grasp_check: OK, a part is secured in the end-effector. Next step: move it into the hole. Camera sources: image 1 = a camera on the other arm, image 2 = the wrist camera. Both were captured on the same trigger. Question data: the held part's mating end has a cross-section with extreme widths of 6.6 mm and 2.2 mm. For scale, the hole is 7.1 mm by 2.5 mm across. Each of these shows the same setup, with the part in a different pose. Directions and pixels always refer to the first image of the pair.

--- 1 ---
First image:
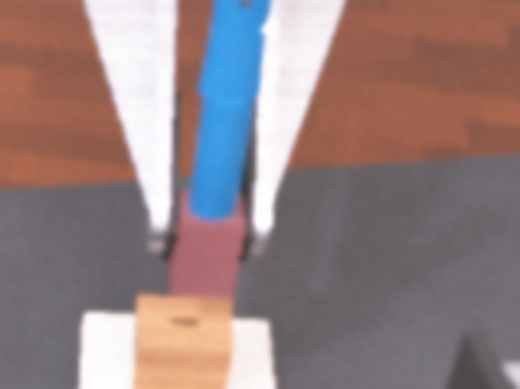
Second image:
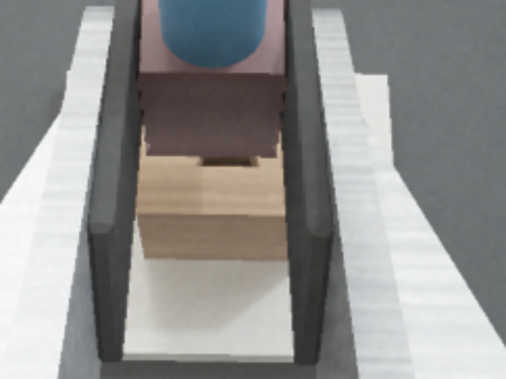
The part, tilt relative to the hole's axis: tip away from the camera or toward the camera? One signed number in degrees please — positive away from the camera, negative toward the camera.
-0.7

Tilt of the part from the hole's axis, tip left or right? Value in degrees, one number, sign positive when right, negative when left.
0.0

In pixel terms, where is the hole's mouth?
(185, 320)

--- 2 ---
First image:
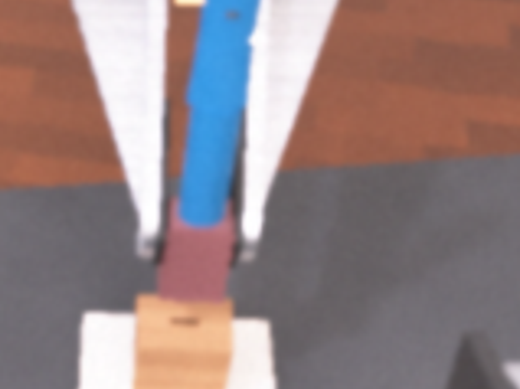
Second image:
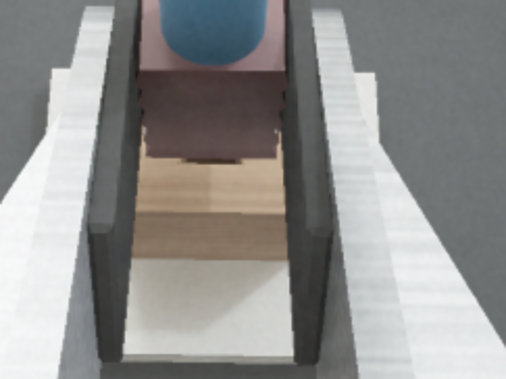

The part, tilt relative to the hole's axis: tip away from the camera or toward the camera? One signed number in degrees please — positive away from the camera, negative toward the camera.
0.0

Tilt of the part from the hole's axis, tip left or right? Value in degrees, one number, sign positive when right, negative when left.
0.0

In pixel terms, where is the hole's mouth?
(185, 320)
